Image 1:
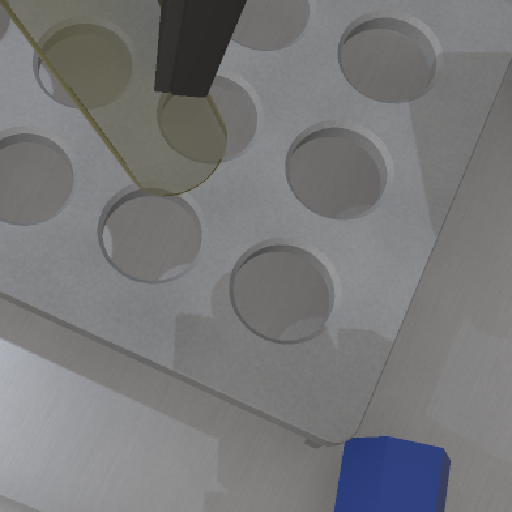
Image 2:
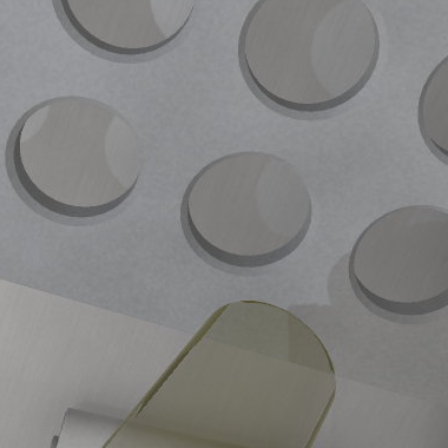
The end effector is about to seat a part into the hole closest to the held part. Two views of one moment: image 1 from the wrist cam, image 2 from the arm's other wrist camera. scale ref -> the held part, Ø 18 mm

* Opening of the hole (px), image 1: (152, 231)
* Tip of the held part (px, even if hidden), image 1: (177, 150)
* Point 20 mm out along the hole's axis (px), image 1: (161, 189)
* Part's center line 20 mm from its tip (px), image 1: (135, 82)
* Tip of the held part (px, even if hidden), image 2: (267, 361)
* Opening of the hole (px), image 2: (249, 215)
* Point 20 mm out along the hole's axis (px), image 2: (253, 280)
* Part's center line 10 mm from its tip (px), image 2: (235, 413)
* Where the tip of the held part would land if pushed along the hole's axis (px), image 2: (256, 221)
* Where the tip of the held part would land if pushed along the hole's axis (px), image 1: (157, 236)
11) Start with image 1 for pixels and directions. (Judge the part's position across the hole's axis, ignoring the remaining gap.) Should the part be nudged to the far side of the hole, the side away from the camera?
Yes
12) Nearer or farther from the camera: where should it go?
farther
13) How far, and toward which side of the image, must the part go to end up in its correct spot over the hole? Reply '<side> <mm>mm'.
left 1.3mm
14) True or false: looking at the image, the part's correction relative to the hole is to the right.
False
